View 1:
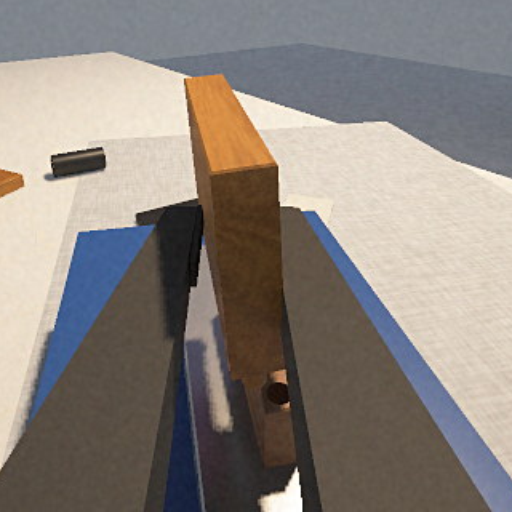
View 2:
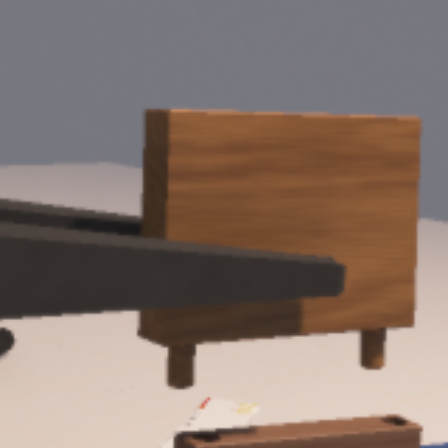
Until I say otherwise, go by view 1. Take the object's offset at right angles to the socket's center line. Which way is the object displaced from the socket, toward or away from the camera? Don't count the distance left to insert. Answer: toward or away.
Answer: toward
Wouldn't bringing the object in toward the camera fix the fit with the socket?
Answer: No
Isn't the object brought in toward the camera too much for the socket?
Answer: Yes
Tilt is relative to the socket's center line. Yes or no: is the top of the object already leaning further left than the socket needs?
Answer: yes
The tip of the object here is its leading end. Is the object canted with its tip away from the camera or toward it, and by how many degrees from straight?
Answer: Tip away from the camera, 3.2°
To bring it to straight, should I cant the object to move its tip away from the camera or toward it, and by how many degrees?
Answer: Tip toward the camera, 3.2°
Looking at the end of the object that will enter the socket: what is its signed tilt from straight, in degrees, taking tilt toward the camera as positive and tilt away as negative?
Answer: -3.2°
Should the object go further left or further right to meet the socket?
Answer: right
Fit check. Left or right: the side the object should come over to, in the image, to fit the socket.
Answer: Right
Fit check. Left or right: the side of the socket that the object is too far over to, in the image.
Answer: Left
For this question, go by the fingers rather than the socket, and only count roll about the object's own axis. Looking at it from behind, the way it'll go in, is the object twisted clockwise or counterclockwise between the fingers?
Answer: counterclockwise
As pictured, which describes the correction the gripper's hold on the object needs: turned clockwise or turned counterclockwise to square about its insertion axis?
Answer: It needs to be turned clockwise.
